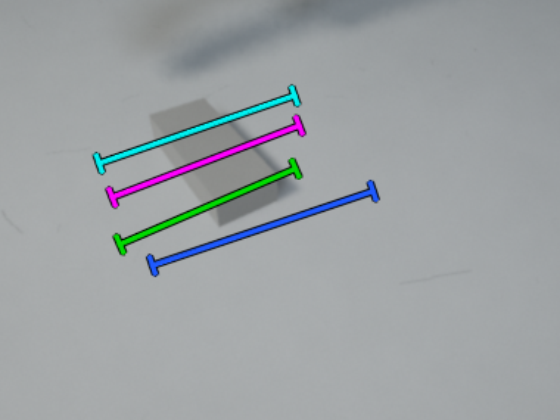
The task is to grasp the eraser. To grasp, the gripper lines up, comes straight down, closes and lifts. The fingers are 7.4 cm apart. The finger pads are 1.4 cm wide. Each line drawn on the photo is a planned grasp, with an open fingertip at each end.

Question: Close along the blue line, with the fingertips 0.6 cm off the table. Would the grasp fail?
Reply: Yes
